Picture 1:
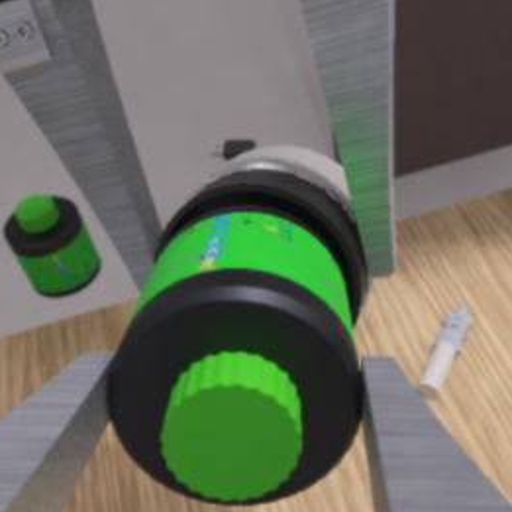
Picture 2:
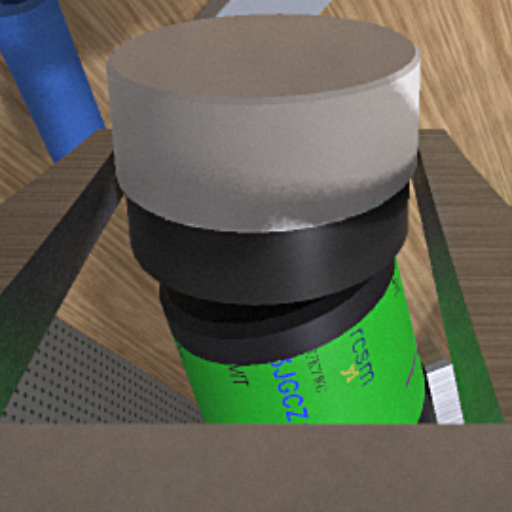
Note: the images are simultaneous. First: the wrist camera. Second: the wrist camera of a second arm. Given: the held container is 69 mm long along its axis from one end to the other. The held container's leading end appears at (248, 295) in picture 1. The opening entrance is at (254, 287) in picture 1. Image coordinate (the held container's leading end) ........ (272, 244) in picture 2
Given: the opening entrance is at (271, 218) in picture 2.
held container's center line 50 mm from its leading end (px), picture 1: (237, 392)
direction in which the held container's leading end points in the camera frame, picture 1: [-0.02, -0.38, 0.93]
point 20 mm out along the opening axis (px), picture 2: (273, 295)
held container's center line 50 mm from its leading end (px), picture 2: (321, 411)
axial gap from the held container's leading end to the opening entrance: 6.3 mm
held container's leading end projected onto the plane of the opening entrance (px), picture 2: (271, 219)
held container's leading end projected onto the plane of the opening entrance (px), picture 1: (254, 286)
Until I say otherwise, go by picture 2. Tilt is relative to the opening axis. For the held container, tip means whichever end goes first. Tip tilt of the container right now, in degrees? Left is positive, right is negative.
+13°
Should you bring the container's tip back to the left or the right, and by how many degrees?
The right, 13°
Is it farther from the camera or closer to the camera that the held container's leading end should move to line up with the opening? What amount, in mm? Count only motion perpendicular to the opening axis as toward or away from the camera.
farther, 0.5 mm
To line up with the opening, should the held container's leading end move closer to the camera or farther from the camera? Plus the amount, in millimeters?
farther, 0.5 mm
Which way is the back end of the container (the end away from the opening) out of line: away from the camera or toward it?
Away from the camera
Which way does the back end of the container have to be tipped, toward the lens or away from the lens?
Toward the lens
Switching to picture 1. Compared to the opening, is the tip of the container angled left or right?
Left.
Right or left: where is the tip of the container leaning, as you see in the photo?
left
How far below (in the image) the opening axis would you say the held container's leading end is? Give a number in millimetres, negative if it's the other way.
-0.5
